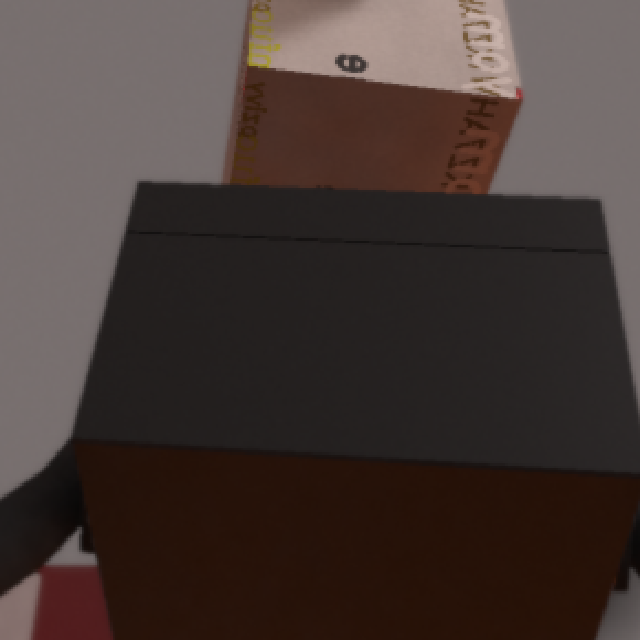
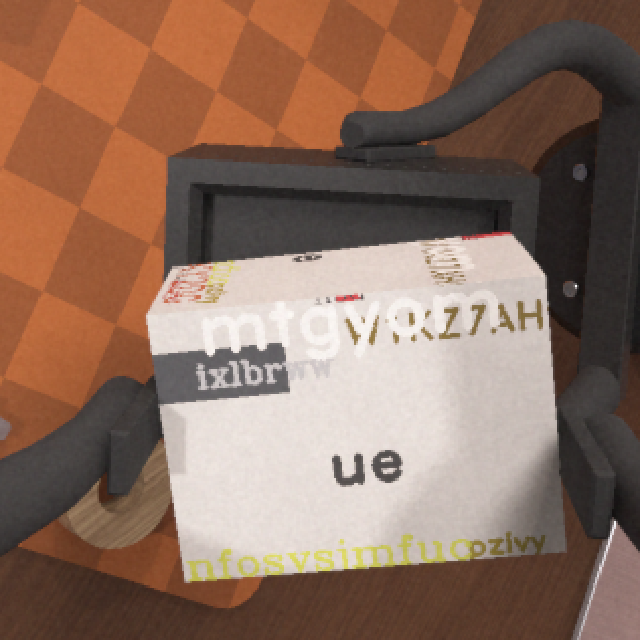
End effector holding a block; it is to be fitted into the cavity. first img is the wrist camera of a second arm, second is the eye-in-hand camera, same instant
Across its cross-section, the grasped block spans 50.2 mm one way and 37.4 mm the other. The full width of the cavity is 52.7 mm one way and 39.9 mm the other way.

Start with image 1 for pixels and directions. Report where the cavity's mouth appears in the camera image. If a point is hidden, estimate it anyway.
[355, 379]
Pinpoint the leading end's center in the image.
[351, 215]
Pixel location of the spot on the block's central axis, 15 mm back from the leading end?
[348, 149]
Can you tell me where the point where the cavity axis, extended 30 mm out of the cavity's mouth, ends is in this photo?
[362, 230]
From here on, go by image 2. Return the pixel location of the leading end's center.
[352, 369]
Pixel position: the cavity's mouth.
[341, 312]
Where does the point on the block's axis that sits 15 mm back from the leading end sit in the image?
[355, 405]
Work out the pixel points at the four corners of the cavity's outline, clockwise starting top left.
[200, 194], [500, 211], [483, 431], [192, 408]
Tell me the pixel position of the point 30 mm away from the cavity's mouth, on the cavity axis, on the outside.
[335, 356]
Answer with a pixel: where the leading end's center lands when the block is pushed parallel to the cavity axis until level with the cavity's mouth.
[356, 323]
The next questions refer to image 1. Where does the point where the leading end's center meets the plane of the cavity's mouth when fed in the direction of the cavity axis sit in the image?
[342, 365]
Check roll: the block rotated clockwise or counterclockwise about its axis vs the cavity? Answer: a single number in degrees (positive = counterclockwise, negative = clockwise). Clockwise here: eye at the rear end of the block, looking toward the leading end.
+9
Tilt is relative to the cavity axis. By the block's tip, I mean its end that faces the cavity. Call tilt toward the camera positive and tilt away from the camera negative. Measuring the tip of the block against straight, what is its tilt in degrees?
-3°
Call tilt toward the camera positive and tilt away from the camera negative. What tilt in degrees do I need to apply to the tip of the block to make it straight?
+3°
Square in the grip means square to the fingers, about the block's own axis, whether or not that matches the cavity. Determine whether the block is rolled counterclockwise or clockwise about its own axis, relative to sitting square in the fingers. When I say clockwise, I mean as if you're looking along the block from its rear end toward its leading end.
Counterclockwise
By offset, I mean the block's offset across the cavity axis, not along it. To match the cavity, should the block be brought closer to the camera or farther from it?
Farther
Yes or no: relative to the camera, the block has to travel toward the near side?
No
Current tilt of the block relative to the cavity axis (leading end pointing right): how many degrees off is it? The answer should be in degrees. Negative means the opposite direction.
+3
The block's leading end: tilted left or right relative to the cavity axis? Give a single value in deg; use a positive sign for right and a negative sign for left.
+3
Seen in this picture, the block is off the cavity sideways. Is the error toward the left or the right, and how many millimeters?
Toward the left, 2 mm
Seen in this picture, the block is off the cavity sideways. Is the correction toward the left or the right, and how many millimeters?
Toward the right, 2 mm
